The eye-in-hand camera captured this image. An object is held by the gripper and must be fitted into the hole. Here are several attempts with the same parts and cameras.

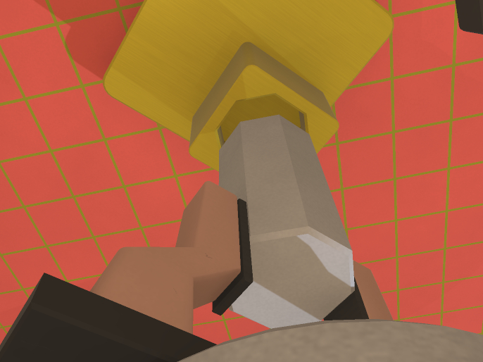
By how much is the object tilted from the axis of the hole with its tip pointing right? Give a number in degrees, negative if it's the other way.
0.0
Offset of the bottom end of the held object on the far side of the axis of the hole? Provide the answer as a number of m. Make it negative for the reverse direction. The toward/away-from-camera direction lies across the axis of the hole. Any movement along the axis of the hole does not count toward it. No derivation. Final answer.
0.0000
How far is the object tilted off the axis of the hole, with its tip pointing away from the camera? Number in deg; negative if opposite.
0.0
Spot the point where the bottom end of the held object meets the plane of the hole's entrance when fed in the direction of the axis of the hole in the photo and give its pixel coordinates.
(263, 139)

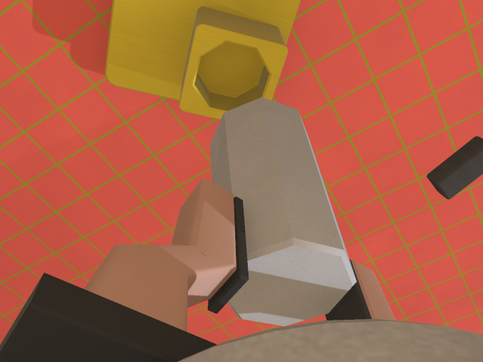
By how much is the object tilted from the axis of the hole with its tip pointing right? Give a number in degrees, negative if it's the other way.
-0.9
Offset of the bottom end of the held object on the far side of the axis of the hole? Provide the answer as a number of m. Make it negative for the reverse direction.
-0.0047
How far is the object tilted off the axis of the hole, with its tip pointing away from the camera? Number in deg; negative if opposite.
-5.6
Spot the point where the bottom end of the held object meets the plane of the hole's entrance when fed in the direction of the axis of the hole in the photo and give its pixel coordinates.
(247, 68)

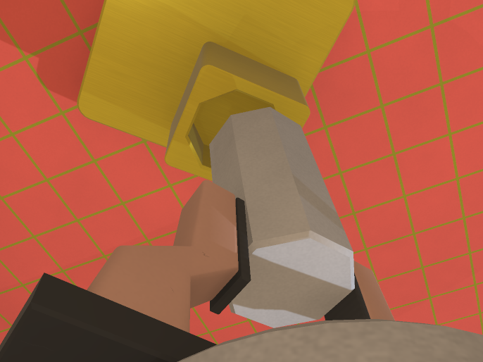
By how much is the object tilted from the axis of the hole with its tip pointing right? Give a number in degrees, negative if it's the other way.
-3.0
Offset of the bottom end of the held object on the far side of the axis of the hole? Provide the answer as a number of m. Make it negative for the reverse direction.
-0.0005
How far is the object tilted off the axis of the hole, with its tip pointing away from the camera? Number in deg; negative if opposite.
-3.9
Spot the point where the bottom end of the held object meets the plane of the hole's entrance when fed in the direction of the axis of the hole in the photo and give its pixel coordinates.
(255, 133)

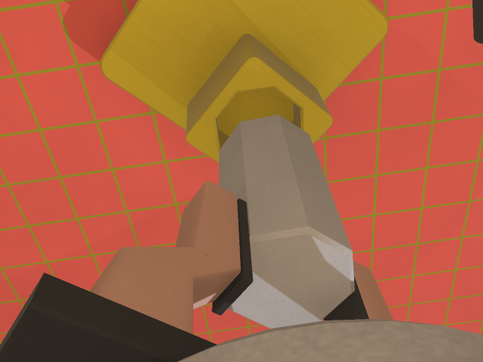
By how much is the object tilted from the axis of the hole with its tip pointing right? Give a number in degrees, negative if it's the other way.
+1.6
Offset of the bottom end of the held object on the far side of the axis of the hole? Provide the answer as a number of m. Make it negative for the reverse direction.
+0.0003
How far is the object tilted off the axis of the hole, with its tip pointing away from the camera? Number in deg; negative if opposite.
+2.0
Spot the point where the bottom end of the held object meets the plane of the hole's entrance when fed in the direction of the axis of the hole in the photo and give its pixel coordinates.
(260, 130)

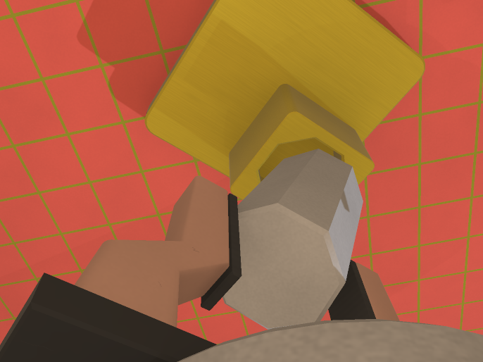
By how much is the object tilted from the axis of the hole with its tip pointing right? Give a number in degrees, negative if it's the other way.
+14.1
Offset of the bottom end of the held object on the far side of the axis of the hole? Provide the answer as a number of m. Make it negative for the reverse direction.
-0.0032
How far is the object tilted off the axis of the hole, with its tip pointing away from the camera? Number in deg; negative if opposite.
+21.1
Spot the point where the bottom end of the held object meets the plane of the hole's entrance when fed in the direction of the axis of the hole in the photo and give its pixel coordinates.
(307, 170)

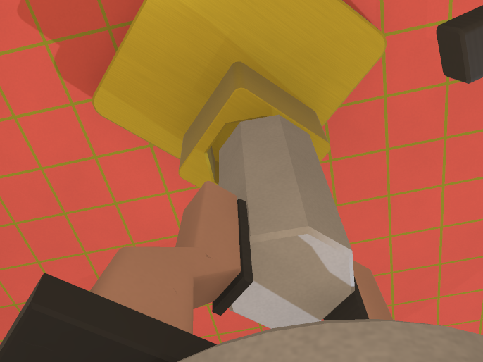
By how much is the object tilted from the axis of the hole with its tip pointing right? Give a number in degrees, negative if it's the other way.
0.0
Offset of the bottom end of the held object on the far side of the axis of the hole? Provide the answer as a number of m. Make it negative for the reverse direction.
-0.0054
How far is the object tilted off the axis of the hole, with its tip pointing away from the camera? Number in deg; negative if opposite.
0.0
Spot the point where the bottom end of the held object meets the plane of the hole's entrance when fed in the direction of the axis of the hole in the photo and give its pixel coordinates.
(264, 147)

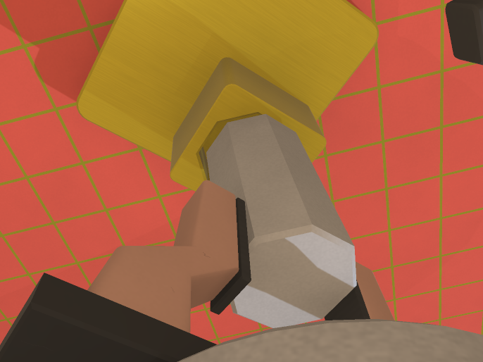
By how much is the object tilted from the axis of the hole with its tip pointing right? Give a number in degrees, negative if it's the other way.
-2.5
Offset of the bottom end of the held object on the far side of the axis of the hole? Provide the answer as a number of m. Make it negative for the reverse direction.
-0.0022
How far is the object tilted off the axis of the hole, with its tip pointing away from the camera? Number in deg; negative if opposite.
-0.5
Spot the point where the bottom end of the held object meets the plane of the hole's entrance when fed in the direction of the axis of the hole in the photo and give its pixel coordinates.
(252, 153)

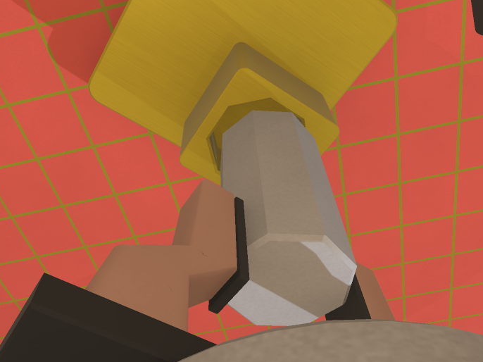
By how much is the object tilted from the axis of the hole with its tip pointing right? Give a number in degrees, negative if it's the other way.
+0.5
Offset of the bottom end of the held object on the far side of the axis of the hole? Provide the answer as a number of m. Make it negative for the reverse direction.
+0.0008
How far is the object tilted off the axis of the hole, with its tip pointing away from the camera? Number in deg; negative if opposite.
-2.3
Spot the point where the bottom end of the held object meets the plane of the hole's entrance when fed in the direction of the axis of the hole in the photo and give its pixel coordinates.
(265, 147)
